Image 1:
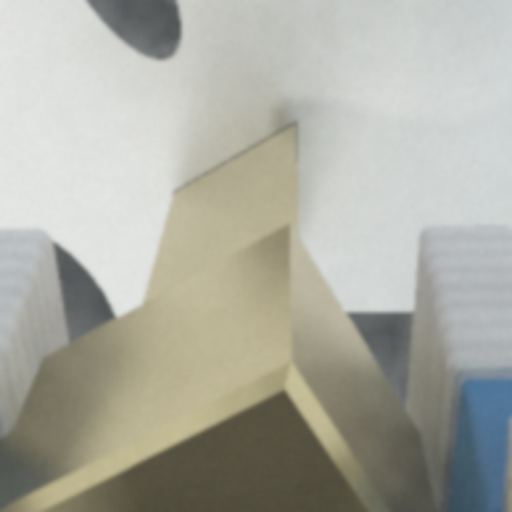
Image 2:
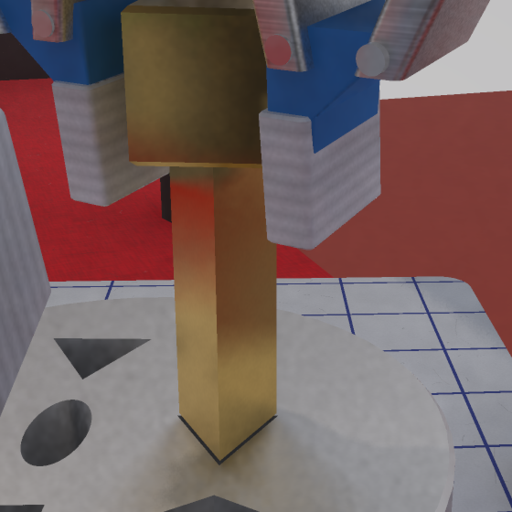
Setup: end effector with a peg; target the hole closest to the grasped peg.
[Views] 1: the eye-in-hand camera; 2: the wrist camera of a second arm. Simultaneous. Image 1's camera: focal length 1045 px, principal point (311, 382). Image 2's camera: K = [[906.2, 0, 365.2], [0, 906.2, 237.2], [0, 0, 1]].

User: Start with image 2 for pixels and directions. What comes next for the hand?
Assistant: It's lined up and straight, so slide it straight in.
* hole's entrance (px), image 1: (255, 193)
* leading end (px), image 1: (255, 192)
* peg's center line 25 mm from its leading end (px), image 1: (249, 263)
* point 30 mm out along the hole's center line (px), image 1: (248, 281)
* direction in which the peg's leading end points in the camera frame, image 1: [-0.02, -0.50, 0.87]
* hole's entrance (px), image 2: (225, 431)
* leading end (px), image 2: (225, 430)
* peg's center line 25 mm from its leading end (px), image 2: (223, 317)
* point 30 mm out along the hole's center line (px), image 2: (222, 294)
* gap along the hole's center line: 0.2 mm
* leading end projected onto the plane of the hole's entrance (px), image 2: (225, 430)
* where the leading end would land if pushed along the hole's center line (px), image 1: (255, 192)
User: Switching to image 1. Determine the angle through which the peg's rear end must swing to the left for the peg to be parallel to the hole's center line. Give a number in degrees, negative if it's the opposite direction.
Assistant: 0
